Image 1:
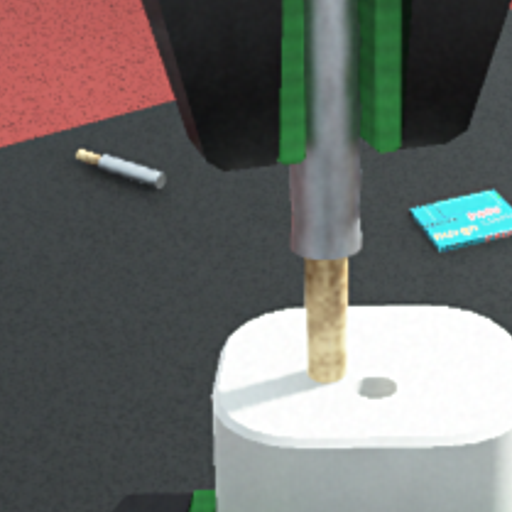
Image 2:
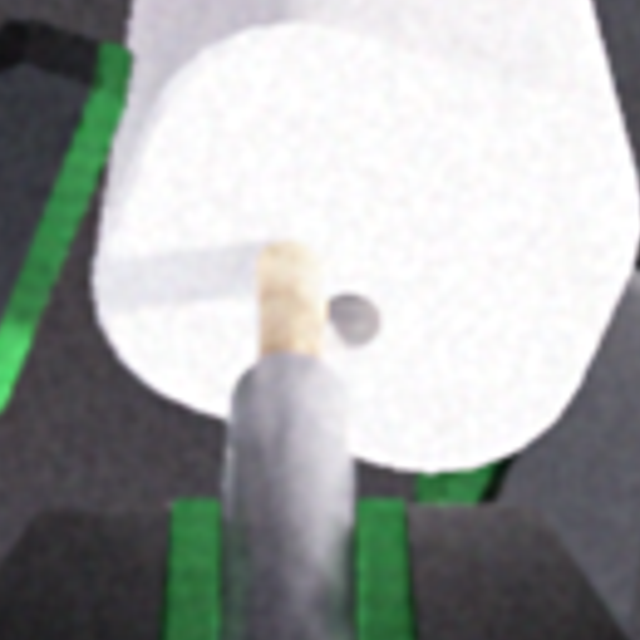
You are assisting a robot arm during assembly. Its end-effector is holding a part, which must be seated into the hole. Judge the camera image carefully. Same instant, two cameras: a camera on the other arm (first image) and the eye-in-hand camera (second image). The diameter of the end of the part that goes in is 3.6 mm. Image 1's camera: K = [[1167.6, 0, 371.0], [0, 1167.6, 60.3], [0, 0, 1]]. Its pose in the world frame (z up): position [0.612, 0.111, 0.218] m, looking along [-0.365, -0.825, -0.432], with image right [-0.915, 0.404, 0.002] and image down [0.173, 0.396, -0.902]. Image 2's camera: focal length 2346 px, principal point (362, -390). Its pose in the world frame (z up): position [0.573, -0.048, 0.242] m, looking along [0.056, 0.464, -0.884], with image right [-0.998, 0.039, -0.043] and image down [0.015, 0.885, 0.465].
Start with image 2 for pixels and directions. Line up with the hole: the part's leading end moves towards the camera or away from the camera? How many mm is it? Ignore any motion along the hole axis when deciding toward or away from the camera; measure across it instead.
Away, 3.5 mm

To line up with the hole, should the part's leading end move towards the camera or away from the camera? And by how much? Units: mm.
Away, 3.5 mm
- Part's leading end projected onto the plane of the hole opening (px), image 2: (289, 264)
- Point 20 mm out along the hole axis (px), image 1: (375, 159)
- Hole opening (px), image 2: (348, 321)
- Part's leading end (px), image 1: (327, 372)
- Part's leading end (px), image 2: (289, 266)

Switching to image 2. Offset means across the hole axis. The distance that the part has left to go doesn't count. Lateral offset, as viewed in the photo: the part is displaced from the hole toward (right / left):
Left

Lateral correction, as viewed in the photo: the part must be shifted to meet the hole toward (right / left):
Right
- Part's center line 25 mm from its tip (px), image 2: (288, 603)

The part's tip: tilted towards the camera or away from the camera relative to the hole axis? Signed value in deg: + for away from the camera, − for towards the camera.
0
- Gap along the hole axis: 0.2 mm
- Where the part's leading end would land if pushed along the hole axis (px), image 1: (327, 374)
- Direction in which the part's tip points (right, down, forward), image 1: [0.00, 0.97, 0.25]
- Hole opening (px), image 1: (375, 387)
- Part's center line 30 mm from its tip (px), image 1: (323, 28)
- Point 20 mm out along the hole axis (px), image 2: (358, 586)
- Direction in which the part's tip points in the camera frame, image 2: [-0.03, -0.29, 0.96]
